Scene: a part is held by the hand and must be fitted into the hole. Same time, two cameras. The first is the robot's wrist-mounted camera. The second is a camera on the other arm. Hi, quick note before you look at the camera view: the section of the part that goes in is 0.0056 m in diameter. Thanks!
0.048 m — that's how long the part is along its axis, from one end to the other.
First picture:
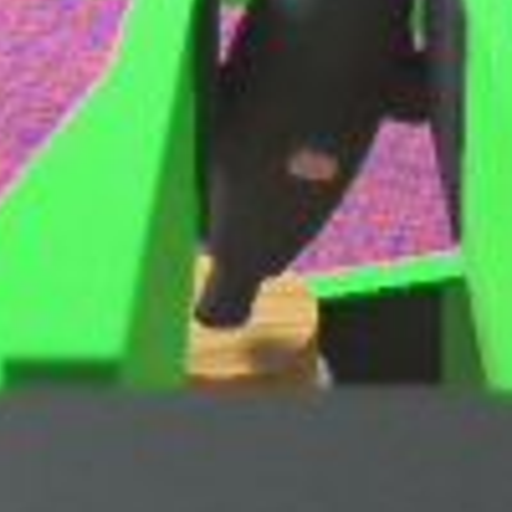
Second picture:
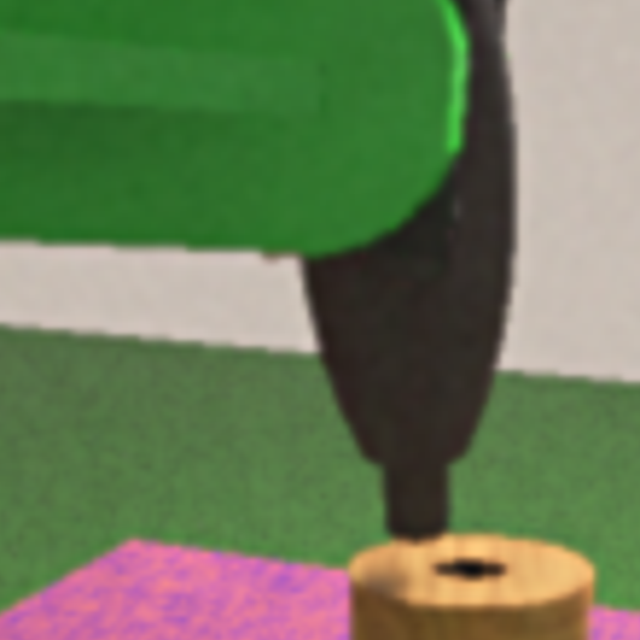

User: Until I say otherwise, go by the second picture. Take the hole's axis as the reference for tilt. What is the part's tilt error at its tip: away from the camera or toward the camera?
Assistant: The tip is off by 18° away from the camera.
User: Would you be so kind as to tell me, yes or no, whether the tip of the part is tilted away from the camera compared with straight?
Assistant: Yes
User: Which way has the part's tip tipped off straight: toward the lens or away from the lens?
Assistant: Away from the lens, by 18°.
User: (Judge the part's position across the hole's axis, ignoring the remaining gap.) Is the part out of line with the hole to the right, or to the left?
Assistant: left
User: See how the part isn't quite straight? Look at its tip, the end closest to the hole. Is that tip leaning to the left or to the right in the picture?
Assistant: Right
